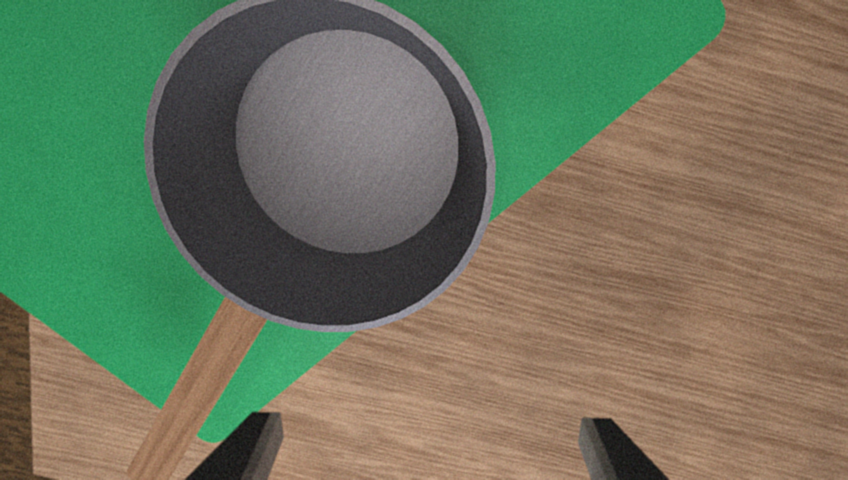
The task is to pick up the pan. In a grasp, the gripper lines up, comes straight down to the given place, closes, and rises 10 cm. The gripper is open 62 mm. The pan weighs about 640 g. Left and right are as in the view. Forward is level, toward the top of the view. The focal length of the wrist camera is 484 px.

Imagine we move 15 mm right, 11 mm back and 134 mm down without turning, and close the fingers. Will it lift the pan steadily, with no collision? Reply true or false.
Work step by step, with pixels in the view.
Open fingertips: (398, 238) and (529, 239)
Their height above the table: 50 mm
Way in: clear.
The fingers overlap it by 20 mm from their tips.
Width at the pads: 11 mm
Once gripped, the pads press on it about 25° from head-on.
Weight: about 640 g
Center of mass: (330, 174), 71 mm horizontally from the middle of where it's gripped
That's more twist than the pads can resist.
Answer: false

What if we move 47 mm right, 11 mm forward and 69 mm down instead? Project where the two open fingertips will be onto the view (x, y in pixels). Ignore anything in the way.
(478, 250) and (665, 252)

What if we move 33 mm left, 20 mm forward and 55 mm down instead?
(219, 239) and (424, 241)

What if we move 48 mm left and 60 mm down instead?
(191, 289) and (380, 291)

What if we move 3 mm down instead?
(286, 413) and (575, 418)

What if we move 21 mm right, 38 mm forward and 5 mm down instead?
(380, 248) and (711, 251)

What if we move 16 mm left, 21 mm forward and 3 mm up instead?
(184, 345) and (512, 350)
